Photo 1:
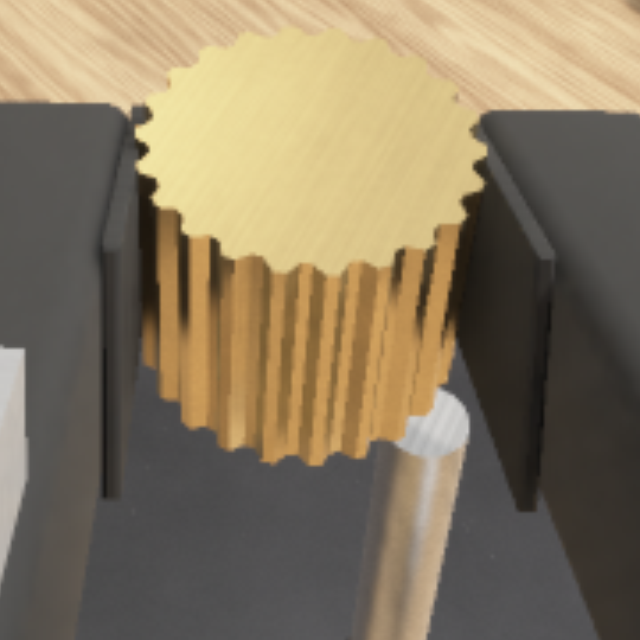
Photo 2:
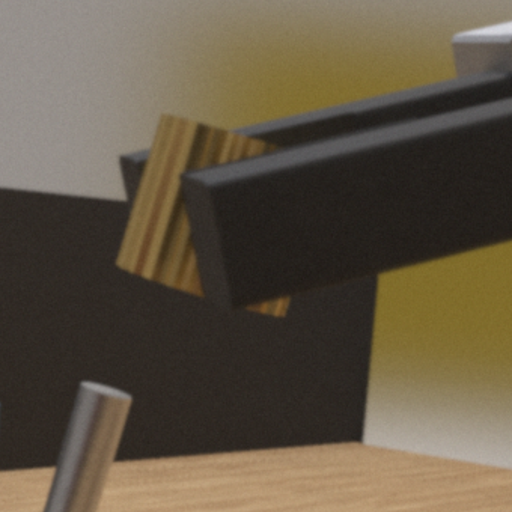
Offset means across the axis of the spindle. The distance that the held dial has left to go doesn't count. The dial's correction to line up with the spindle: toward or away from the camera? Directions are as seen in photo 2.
Away
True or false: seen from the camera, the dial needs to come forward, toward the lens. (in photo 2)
False
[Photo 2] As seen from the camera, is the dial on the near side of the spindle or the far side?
near
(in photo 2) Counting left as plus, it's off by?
-8.6 mm
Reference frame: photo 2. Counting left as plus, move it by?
8.6 mm
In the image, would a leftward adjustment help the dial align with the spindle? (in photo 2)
Yes
